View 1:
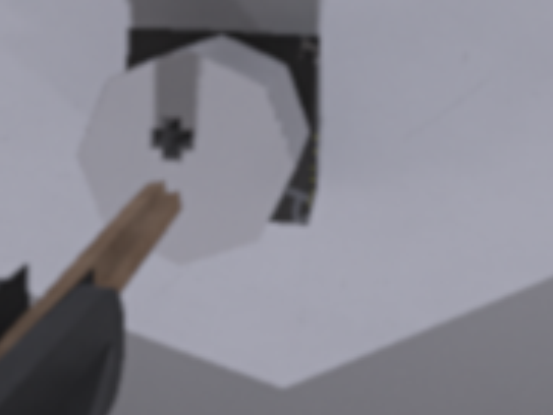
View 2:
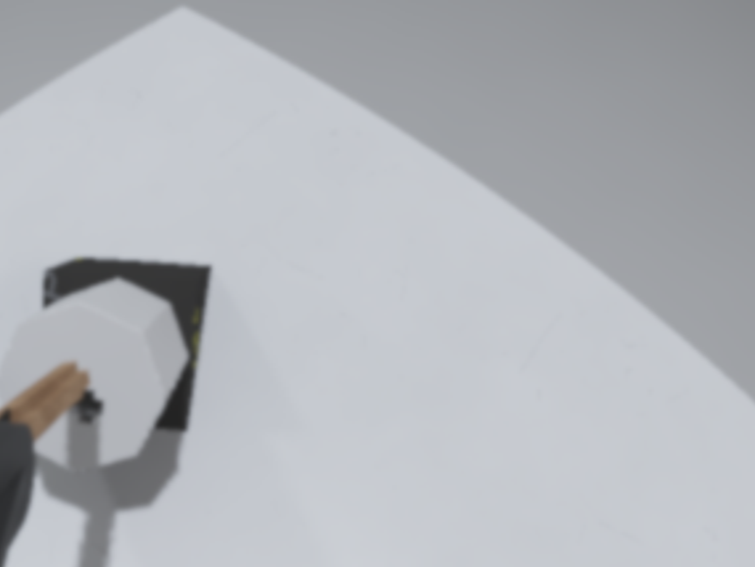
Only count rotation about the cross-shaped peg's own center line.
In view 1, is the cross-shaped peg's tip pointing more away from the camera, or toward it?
away

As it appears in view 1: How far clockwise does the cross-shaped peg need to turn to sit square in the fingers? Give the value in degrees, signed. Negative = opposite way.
12

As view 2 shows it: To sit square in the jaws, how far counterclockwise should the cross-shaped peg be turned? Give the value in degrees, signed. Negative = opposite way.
-12
